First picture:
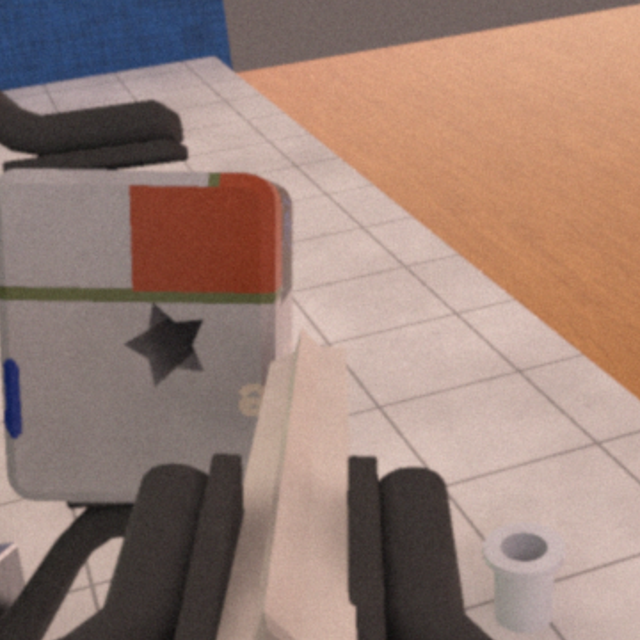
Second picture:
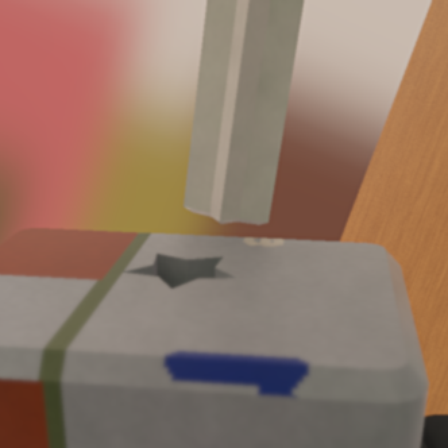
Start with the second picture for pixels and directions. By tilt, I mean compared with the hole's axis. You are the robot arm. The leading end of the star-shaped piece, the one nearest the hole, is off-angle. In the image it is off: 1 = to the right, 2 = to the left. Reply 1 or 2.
2

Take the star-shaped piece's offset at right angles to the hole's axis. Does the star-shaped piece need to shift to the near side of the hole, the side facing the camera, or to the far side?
near

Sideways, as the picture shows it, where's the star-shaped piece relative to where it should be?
Too far right

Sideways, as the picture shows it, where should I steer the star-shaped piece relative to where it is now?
Further left
